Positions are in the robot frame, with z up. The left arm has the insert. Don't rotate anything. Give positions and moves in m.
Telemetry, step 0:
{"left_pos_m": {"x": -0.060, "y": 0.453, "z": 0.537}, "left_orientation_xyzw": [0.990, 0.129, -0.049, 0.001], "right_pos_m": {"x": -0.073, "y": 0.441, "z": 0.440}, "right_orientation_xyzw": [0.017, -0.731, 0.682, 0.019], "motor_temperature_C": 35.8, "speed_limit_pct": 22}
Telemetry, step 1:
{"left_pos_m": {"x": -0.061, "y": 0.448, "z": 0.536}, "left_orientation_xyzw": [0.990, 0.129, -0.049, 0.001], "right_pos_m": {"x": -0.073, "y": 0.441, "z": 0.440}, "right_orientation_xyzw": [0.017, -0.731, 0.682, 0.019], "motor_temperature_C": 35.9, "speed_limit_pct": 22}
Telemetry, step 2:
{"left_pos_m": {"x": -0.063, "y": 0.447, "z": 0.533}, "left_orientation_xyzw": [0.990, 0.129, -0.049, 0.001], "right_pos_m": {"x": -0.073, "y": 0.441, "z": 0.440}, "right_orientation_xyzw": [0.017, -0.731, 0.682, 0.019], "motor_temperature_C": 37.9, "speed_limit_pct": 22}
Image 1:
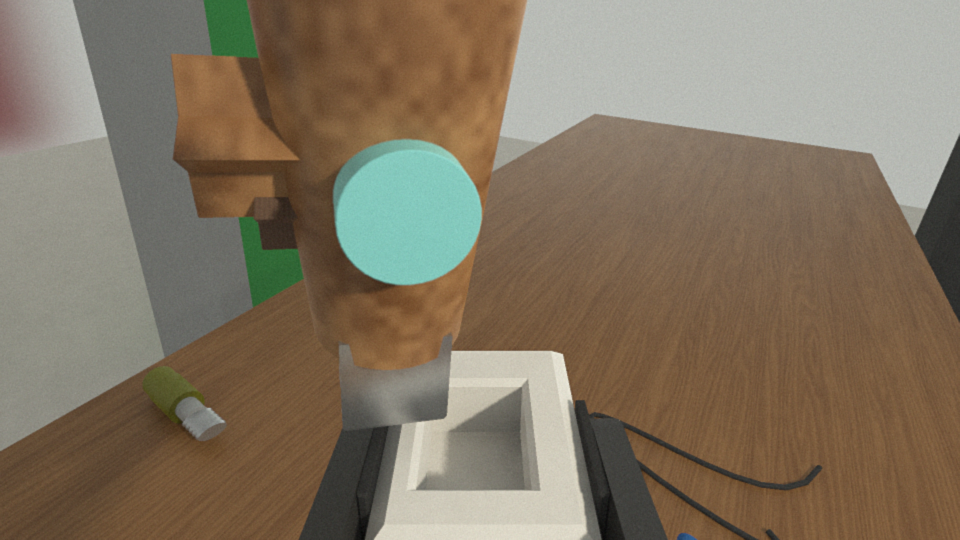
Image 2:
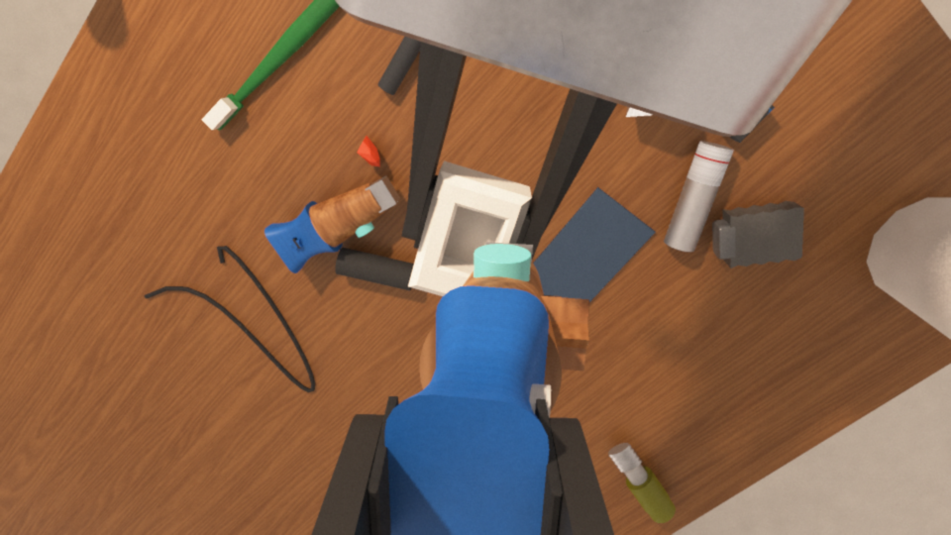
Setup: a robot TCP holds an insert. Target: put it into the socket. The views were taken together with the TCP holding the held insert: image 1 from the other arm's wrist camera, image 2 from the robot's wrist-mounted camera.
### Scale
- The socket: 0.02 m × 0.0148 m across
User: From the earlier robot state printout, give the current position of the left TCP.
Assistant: {"x": -0.063, "y": 0.447, "z": 0.533}
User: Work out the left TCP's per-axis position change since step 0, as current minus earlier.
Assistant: {"x": -0.003, "y": -0.006, "z": -0.004}
